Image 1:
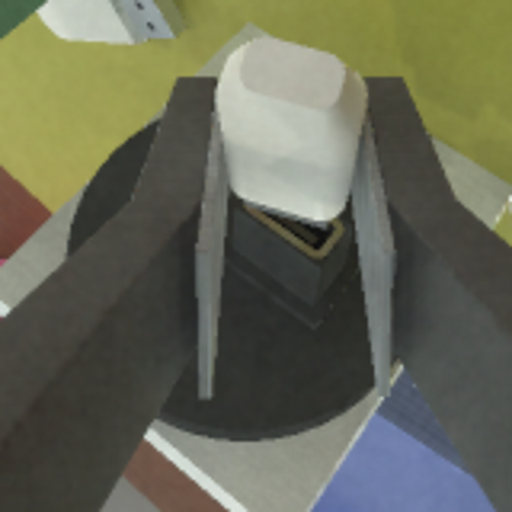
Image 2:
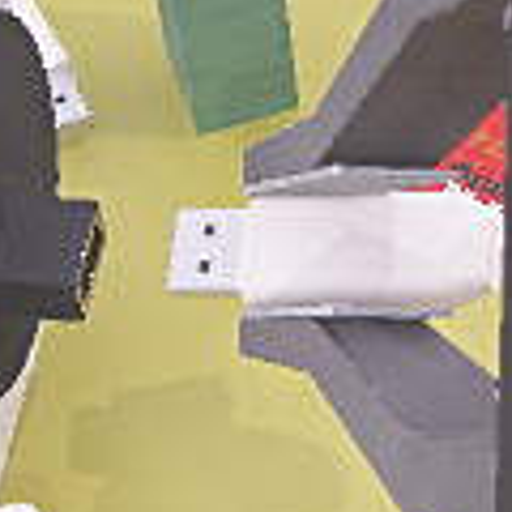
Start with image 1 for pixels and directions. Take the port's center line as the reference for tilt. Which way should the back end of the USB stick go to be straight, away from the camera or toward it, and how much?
Away from the camera, 15 degrees.
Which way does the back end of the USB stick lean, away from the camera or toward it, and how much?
Toward the camera, 15 degrees.
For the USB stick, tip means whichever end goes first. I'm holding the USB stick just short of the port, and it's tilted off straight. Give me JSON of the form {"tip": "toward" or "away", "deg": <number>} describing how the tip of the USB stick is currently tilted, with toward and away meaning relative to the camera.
{"tip": "away", "deg": 15}
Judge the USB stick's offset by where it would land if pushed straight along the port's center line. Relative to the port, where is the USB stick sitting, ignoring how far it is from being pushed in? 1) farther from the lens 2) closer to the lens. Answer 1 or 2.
2
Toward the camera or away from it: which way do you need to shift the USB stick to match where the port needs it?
Away
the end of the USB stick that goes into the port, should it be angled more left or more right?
left
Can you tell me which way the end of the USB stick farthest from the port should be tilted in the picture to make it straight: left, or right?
Right
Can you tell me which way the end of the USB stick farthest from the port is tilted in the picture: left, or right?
Left
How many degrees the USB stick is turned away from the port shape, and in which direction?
20° counterclockwise
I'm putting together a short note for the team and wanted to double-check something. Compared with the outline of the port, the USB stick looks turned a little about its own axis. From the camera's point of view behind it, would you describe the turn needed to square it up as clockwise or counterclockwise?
Clockwise
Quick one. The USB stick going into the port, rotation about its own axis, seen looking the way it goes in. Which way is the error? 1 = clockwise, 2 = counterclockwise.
2
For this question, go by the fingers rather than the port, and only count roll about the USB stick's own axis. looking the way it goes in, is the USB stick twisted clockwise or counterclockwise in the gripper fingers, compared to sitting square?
clockwise
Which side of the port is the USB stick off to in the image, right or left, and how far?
Left, 0.9 mm
